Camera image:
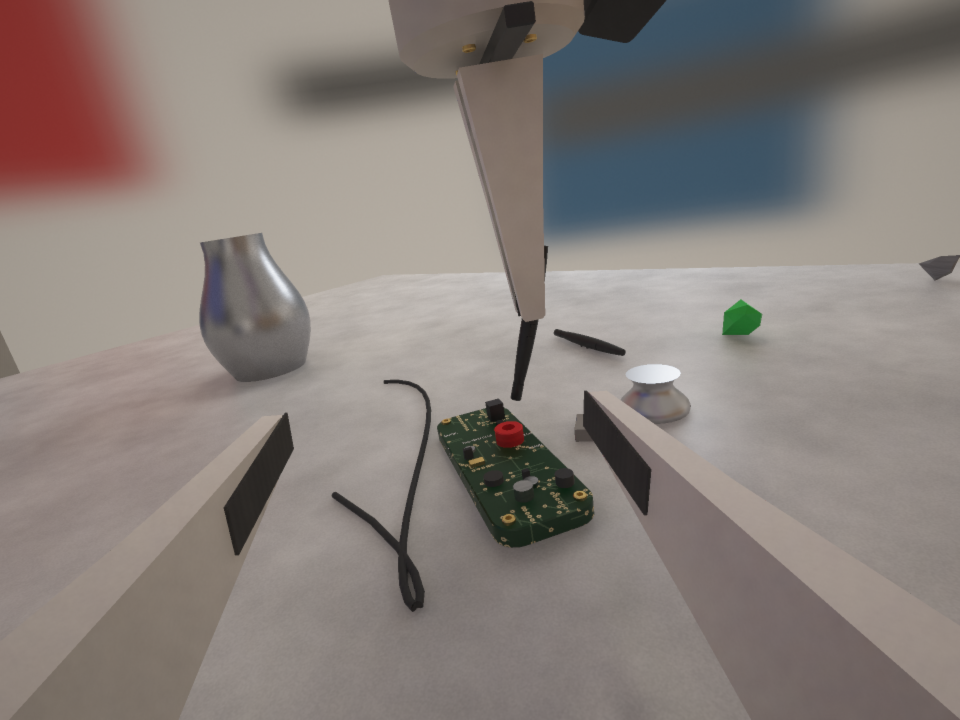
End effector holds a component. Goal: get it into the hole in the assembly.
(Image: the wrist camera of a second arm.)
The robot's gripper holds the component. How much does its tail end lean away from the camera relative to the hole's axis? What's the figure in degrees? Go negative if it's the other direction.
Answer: 3
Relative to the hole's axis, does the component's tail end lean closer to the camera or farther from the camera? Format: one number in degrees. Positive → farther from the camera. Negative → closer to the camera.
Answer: 3
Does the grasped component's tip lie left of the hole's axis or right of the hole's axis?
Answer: right
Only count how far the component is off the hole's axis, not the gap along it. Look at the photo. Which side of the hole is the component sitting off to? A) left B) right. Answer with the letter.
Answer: B
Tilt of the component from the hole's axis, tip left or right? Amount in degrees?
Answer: 17° left
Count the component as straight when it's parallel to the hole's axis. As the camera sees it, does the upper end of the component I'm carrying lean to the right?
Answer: Yes
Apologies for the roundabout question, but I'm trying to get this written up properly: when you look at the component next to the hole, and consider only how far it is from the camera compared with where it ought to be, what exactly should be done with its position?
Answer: Move it closer to the camera
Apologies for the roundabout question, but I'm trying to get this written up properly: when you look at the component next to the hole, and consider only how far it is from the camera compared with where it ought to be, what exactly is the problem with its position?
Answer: It's too far from the camera
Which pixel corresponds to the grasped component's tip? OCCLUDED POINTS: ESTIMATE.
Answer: (515, 399)
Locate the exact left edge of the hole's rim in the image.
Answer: (501, 428)
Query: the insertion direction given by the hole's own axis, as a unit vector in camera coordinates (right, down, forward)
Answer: [0.15, 0.94, 0.31]
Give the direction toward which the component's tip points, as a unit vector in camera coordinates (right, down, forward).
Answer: [-0.15, 0.95, 0.26]
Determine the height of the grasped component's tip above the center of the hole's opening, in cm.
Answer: 0.09
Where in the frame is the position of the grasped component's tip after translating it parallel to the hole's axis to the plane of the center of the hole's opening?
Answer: (515, 400)
